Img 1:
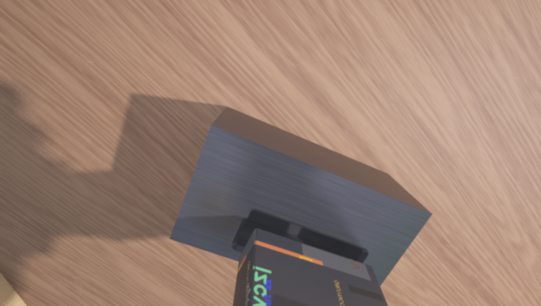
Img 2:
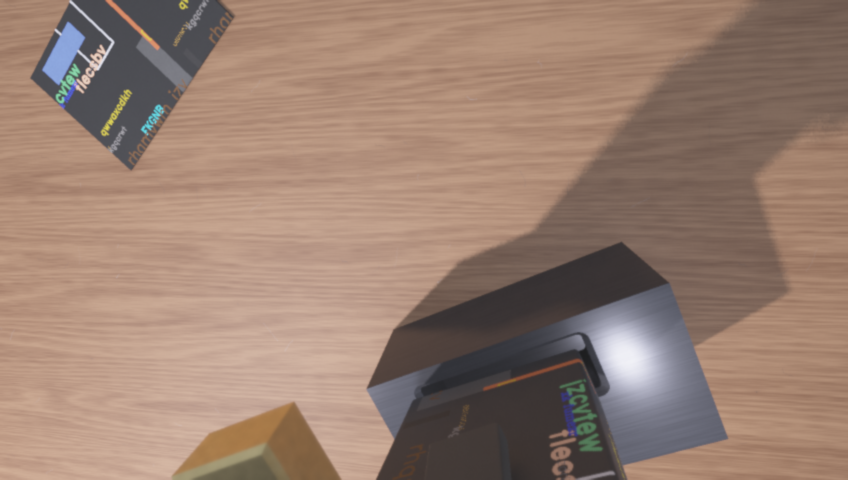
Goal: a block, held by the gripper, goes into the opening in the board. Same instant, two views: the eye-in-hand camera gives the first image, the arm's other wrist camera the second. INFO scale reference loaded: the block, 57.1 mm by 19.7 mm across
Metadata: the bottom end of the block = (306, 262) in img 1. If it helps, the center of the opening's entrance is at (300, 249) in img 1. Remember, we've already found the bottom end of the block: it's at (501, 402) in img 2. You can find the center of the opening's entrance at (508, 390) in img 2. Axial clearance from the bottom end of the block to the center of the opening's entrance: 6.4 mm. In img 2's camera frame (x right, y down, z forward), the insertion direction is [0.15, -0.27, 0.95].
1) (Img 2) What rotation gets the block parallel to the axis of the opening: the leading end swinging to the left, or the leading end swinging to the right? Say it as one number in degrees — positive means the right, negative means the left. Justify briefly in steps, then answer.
Leading end at (501, 402)
10 mm back along its center line: (499, 421)
If it were straight, that would be at (502, 424)
The difference has a component of 2.4 px to the left
At about 3.41 px/mm, that's 2.4 / 3.41 = 0.7 mm
Its back end leans asin(0.7 / 10) = 4° that way, so its leading end points to the right
=> -4
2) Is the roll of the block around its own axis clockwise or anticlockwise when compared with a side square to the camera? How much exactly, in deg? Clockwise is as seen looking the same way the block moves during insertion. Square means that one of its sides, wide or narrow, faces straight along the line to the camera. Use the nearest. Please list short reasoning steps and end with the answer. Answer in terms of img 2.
Across its leading end, its midline runs from (422, 425) to (589, 377)
Square to the camera, that would run from (415, 389) to (596, 418)
So it's rolled about 27° anticlockwise
=> anticlockwise, 27°
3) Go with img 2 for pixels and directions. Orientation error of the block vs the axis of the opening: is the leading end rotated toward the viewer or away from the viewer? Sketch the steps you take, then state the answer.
If it were straight, the block would be seen about 37° from end-on
It's seen about 31° from end-on
Its back end leans 37 - 31 = 6° toward the viewer, so its leading end points away from the viewer
=> away
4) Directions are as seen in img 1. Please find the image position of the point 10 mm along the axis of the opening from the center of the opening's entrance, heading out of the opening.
(303, 265)
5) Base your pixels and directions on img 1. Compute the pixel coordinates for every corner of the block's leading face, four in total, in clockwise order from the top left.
(255, 227), (373, 266), (350, 292), (238, 258)
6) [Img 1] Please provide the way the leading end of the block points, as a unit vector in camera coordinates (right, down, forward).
[0.00, -0.45, 0.89]
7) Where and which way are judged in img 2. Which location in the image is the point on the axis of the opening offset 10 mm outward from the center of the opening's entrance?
(509, 410)
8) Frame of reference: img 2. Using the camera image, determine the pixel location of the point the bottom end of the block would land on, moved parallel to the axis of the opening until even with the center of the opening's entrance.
(500, 390)
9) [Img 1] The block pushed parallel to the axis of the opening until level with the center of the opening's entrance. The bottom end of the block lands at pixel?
(304, 252)
